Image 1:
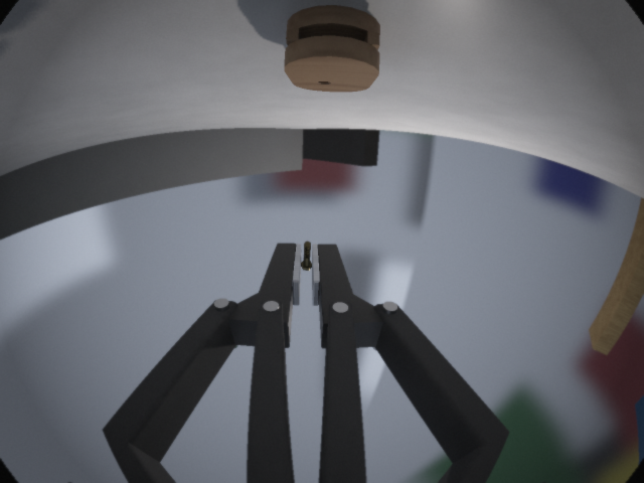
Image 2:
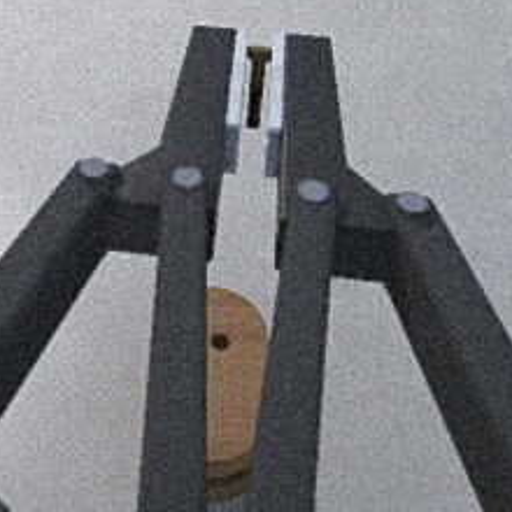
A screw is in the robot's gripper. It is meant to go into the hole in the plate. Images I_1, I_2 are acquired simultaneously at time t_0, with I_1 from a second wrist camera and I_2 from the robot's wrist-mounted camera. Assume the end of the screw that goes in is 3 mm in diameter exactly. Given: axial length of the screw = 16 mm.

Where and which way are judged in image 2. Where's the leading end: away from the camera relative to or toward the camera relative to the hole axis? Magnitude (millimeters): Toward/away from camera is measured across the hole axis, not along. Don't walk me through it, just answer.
away, 3.5 mm

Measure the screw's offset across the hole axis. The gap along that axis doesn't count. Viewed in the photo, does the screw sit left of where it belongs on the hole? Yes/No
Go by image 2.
No

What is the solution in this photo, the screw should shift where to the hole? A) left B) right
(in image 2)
A

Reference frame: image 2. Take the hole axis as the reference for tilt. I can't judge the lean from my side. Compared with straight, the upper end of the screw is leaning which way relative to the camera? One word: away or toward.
away

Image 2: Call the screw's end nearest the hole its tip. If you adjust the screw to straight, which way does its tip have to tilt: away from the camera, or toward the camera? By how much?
Away from the camera, 24.3 degrees
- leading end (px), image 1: [307, 243]
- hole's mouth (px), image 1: [323, 82]
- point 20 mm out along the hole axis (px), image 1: [321, 136]
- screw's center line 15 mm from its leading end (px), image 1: [306, 264]
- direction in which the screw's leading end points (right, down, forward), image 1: [0.08, -0.67, -0.74]
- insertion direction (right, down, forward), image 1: [0.04, -0.91, -0.40]
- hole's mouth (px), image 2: [220, 341]
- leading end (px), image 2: [252, 126]
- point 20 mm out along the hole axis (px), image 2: [223, 283]
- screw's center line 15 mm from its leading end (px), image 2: [259, 54]
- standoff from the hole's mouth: 63.1 mm
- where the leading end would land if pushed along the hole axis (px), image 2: [238, 330]
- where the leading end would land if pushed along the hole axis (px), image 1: [312, 84]
